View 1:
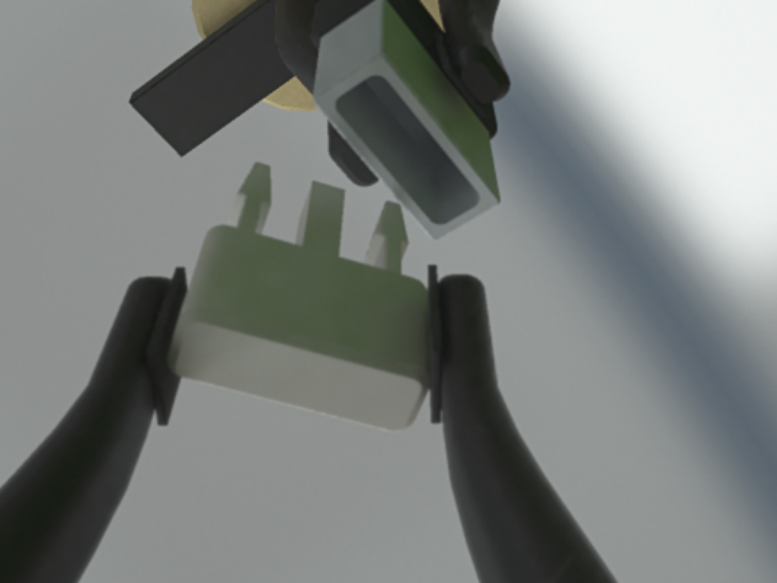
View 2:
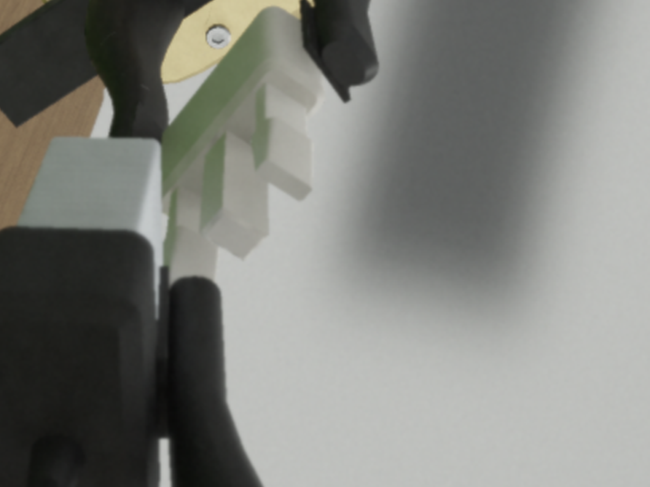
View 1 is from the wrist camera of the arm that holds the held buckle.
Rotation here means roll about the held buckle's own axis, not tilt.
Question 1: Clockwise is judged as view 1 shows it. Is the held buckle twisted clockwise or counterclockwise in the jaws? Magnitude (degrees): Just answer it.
19° clockwise

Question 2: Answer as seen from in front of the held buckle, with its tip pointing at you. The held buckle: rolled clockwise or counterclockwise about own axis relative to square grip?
Counterclockwise

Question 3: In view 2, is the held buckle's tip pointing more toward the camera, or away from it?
Toward
